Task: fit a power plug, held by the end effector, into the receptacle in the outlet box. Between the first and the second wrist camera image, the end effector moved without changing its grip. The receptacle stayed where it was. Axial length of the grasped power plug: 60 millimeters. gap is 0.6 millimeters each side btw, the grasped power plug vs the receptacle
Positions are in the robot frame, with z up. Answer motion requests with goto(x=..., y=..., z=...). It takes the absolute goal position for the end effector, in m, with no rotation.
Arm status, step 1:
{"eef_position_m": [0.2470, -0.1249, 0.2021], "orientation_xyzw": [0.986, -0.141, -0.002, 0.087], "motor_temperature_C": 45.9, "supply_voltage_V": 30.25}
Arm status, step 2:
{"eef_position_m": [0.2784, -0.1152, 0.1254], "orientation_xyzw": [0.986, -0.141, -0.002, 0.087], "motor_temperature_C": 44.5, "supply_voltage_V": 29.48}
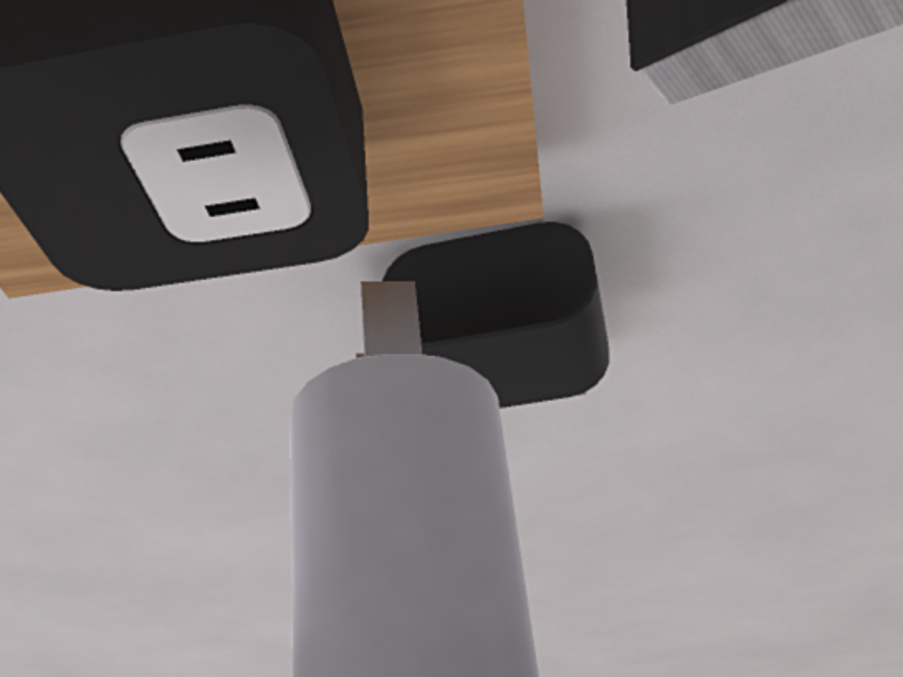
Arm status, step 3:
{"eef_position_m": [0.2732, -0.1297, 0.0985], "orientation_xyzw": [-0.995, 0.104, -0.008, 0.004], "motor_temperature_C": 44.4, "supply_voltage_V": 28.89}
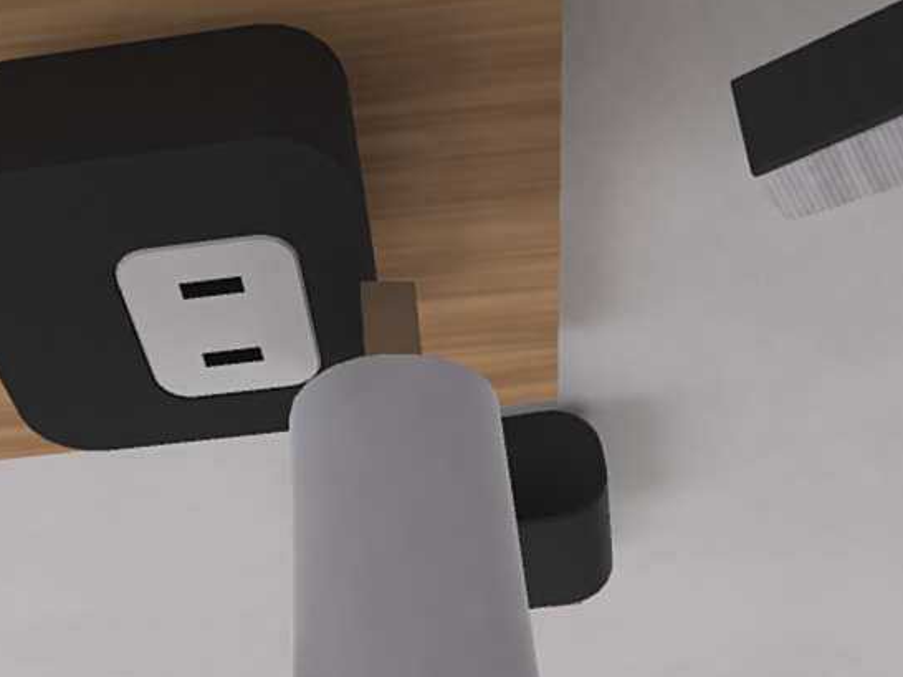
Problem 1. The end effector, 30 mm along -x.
goto(x=0.2432, y=-0.1297, z=0.0985)

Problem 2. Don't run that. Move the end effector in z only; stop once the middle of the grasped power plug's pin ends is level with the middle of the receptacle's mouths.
goto(x=0.2732, y=-0.1297, z=0.0970)

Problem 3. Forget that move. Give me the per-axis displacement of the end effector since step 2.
[-0.0052, -0.0145, -0.0269]
